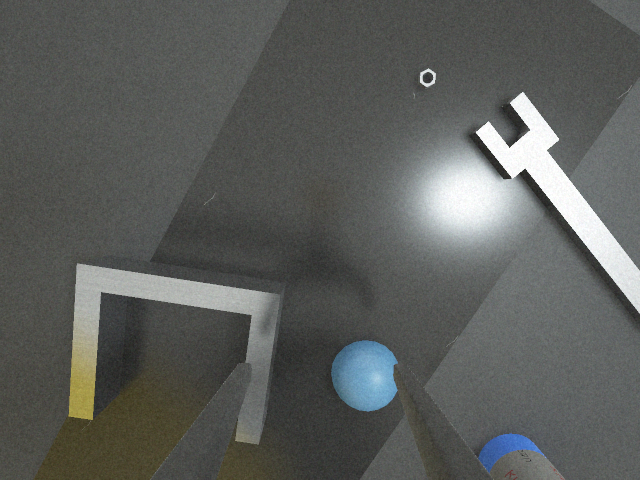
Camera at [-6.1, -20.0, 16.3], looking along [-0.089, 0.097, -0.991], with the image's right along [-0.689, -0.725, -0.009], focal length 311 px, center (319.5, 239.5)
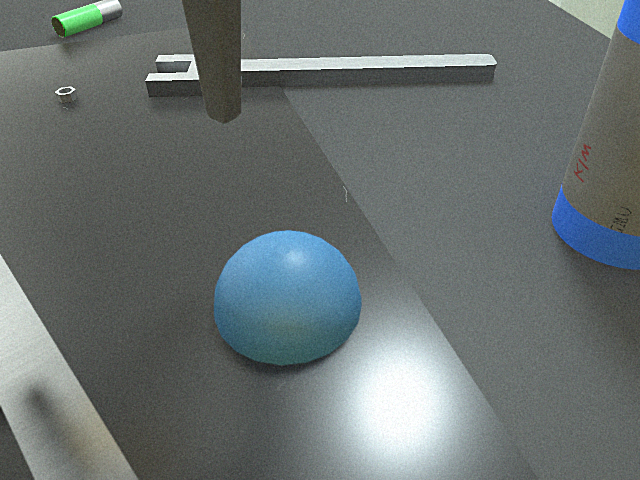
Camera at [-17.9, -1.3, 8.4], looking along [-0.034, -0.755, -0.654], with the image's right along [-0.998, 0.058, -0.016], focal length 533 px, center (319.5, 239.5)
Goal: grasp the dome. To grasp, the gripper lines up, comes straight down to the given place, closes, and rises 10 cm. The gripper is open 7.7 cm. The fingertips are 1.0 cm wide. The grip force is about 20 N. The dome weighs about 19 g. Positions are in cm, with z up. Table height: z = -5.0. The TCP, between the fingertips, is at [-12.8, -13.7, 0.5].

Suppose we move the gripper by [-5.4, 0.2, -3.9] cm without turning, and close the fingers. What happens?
It slips out of the fingers as they lift.
